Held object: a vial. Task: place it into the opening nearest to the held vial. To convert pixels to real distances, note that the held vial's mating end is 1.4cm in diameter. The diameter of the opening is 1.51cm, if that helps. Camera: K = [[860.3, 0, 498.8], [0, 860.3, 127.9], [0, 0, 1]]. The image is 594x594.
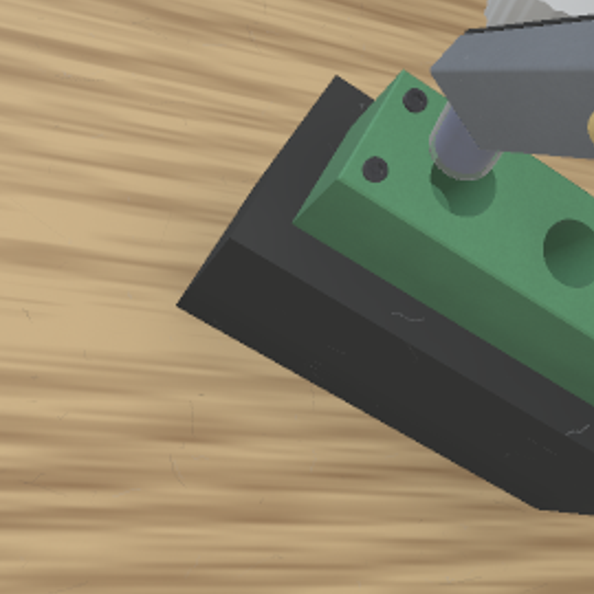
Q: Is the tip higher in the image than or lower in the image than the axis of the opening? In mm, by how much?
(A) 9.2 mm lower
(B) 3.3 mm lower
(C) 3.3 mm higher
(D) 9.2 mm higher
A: C
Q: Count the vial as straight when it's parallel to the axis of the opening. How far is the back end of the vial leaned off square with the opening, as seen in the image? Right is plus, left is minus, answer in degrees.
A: -7°
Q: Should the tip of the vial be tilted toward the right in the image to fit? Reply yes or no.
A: no
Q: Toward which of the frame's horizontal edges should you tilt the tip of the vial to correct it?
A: Toward the top edge
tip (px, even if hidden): (461, 150)
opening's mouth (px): (463, 181)
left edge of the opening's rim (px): (430, 177)
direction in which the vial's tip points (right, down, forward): [-0.31, 0.48, 0.82]
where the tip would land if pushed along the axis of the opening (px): (444, 163)
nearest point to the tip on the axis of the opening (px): (482, 169)
